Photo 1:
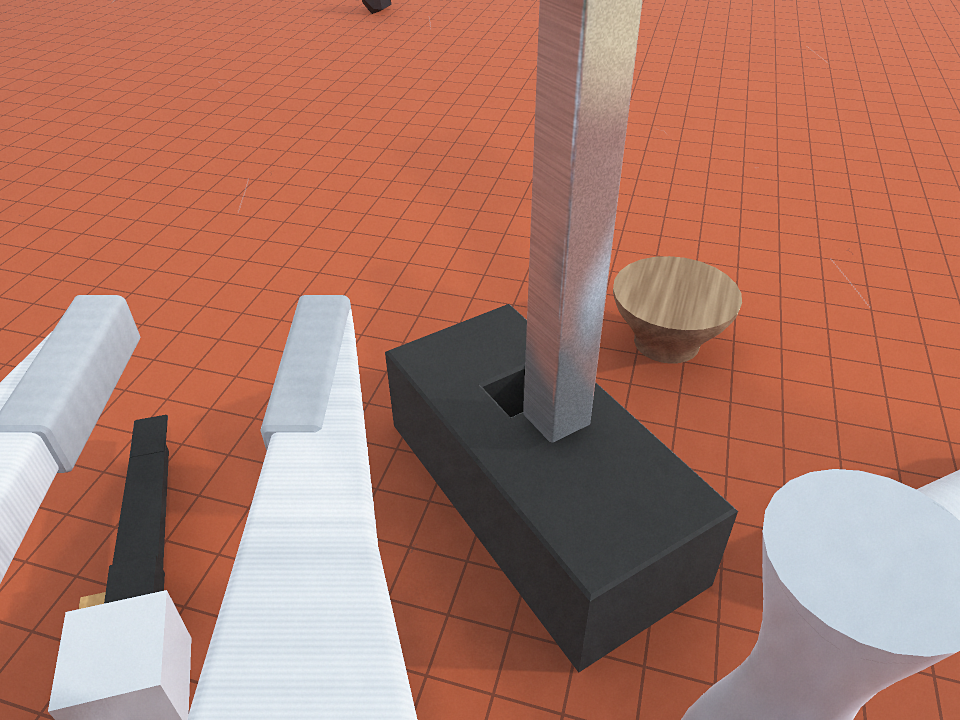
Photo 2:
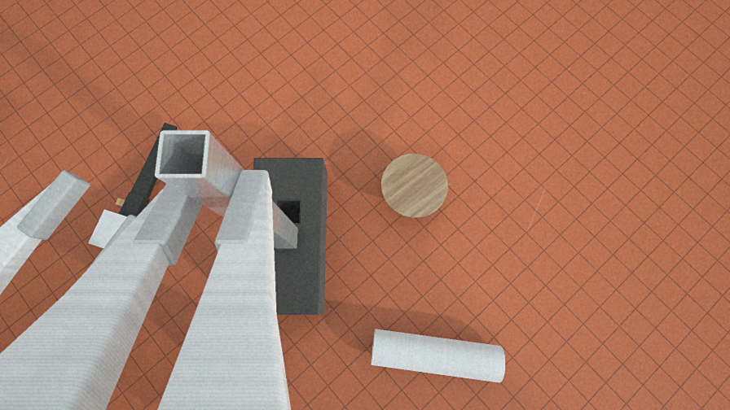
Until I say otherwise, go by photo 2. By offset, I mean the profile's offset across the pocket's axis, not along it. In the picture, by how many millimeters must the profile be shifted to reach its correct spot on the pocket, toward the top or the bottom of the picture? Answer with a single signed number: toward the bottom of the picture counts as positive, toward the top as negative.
-13.1 mm
